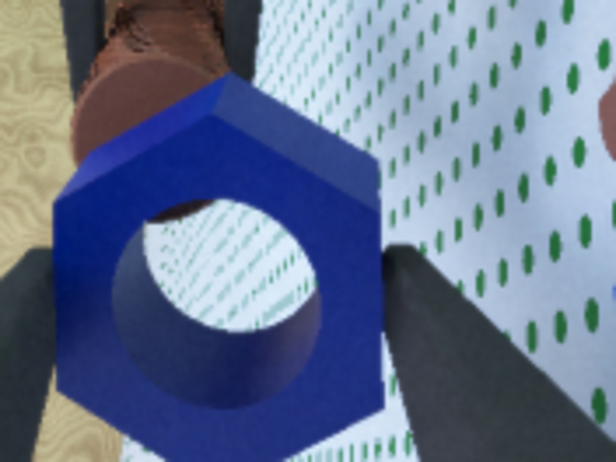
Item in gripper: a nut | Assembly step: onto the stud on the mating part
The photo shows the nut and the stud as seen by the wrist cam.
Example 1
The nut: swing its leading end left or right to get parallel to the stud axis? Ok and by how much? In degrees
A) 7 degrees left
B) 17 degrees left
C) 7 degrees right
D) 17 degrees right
A

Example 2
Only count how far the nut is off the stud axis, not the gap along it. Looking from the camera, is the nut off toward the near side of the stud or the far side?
Far side

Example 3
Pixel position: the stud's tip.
(155, 140)

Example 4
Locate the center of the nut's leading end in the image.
(233, 238)

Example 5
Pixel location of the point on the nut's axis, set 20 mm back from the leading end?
(215, 302)

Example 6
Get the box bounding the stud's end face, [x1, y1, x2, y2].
[75, 60, 235, 220]

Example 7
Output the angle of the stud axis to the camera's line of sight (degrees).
16 degrees

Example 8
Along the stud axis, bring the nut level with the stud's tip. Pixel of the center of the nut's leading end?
(233, 231)

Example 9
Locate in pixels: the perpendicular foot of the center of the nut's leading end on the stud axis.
(154, 145)
